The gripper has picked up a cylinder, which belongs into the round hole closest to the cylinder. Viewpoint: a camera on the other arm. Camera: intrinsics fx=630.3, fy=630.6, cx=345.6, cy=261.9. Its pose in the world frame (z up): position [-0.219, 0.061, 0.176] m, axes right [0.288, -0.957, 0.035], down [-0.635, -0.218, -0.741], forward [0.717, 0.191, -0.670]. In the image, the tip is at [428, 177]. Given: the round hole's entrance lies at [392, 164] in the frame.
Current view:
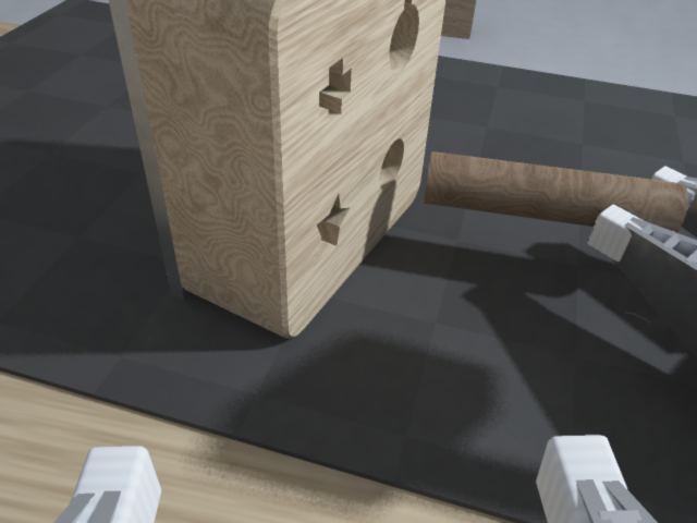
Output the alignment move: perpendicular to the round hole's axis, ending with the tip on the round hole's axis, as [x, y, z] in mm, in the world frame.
[-3.0, 0.7, 2.5]
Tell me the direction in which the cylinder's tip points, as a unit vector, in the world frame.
[-0.08, 1.00, -0.02]
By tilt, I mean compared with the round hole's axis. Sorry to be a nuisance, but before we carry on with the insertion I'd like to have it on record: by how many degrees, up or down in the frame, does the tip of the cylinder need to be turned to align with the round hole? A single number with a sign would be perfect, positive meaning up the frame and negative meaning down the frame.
+11°
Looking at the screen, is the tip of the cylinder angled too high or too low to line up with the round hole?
Too low
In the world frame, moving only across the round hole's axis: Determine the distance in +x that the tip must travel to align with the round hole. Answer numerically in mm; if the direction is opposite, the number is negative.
-3.0
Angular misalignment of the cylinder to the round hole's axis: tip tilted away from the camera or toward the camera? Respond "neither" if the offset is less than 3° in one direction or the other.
toward
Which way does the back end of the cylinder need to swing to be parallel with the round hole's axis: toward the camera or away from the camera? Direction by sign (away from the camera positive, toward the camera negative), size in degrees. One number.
-14
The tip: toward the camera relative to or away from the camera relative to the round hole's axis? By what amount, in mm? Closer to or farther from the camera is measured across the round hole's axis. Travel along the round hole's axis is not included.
away, 3.9 mm
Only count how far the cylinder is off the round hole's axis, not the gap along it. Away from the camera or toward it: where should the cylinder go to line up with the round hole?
Toward it
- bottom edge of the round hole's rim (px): [383, 190]
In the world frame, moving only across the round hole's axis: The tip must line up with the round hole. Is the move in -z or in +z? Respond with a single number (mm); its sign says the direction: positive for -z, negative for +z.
-2.5
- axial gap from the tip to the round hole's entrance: 14.7 mm
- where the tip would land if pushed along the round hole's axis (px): [395, 166]
